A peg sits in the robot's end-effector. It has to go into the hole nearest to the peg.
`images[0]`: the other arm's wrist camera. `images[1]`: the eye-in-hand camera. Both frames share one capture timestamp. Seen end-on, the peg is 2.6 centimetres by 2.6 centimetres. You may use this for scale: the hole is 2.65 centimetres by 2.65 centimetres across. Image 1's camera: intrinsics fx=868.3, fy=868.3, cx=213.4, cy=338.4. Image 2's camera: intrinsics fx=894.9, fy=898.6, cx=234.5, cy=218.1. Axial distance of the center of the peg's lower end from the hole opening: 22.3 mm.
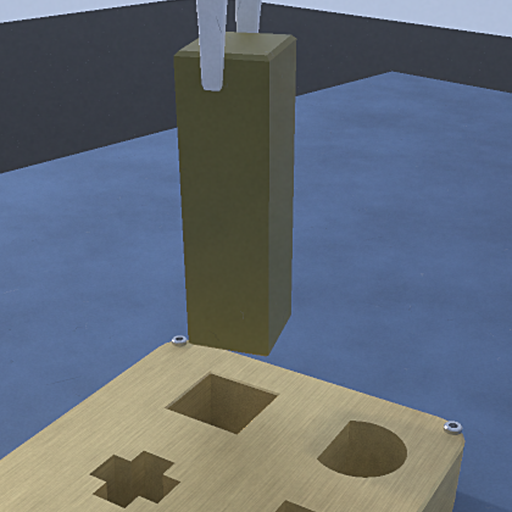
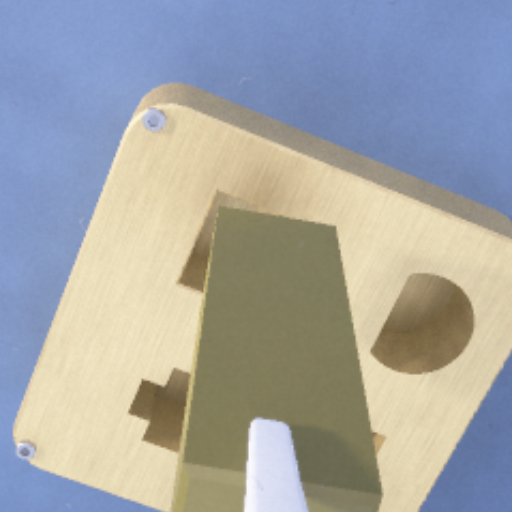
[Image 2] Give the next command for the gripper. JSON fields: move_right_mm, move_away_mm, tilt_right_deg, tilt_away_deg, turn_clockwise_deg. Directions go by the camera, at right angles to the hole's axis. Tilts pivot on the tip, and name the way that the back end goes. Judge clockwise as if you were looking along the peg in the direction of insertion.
{"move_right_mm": -4.7, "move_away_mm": 7.0, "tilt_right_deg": 2, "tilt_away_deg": -3, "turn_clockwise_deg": 13}
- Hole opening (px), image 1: (223, 400)
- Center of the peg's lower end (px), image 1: (241, 331)
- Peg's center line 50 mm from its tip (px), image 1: (238, 184)
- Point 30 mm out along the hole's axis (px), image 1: (223, 319)
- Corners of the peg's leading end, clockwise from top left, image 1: (218, 309), (286, 319), (265, 356), (193, 344)
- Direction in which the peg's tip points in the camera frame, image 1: [0.03, 0.85, 0.52]
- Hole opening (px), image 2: (246, 258)
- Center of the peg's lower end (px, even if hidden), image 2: (266, 266)
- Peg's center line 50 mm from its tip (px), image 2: (265, 392)
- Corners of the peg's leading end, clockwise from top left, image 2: (223, 209), (329, 227), (307, 320), (206, 303)
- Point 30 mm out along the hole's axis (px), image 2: (246, 310)
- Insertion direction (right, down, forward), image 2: [0.01, -0.34, 0.94]
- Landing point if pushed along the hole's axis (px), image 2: (264, 231)
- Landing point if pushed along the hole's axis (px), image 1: (239, 390)
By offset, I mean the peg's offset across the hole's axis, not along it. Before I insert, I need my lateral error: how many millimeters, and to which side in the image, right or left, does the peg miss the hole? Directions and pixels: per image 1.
5.5 mm, right
